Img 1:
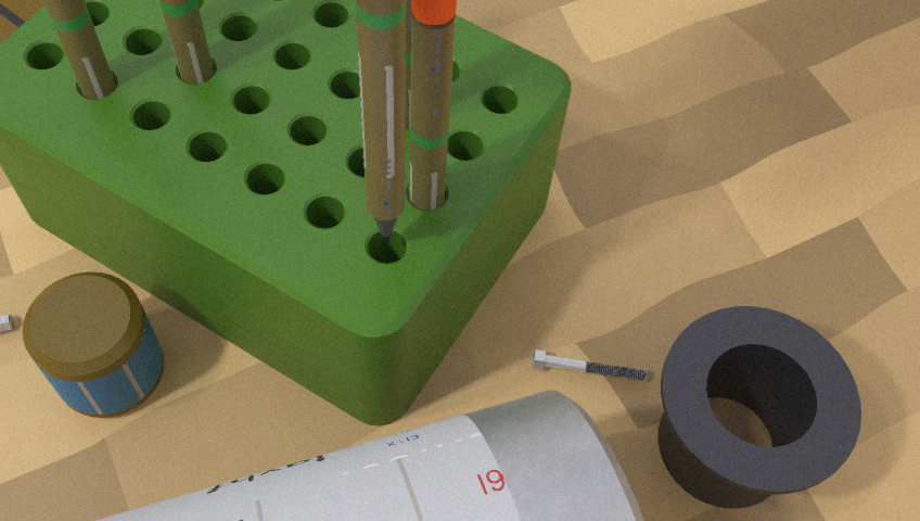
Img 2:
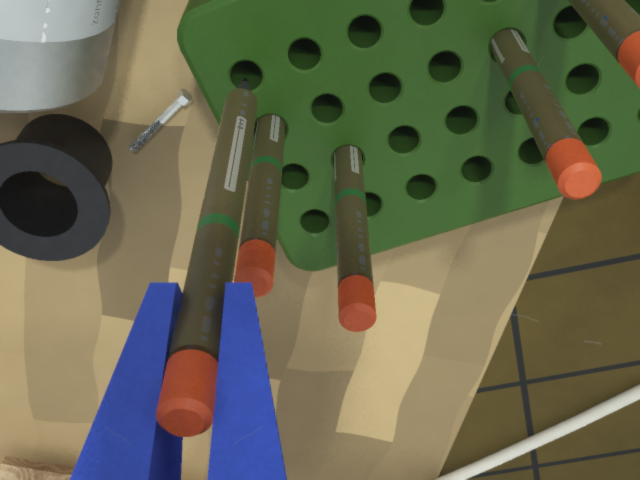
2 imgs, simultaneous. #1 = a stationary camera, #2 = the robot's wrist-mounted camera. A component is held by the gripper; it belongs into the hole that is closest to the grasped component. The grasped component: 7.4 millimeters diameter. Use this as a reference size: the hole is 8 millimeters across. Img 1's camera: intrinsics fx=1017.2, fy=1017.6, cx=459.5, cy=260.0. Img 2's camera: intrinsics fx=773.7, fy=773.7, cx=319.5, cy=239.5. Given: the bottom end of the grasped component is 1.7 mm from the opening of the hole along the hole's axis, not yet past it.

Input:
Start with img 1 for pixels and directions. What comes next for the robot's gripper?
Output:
It's lined up and straight, so guide it straight in.
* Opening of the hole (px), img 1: [387, 245]
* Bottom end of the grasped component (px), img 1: [386, 240]
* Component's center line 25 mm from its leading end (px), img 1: [384, 168]
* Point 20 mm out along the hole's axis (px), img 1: [385, 189]
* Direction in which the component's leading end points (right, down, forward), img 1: [-0.05, 0.51, 0.86]
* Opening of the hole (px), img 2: [246, 77]
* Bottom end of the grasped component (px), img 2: [245, 79]
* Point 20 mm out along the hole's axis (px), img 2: [239, 113]
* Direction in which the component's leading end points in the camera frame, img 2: [0.00, -0.58, 0.81]
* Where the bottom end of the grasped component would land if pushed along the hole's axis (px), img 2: [246, 76]
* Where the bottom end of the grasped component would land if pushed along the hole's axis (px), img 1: [386, 245]
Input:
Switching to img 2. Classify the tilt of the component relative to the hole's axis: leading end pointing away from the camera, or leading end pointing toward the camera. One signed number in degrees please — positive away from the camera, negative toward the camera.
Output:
-0.3
